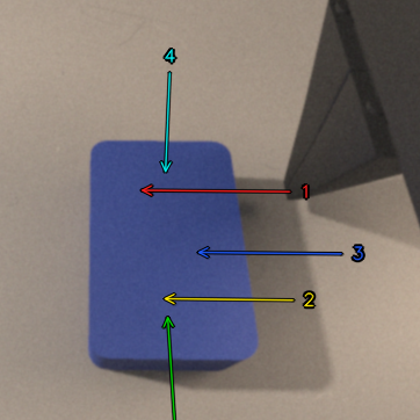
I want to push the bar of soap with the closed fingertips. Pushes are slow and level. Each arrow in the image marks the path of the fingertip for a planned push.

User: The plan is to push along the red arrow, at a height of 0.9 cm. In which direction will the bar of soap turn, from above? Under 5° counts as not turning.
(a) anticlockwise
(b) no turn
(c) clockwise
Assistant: a
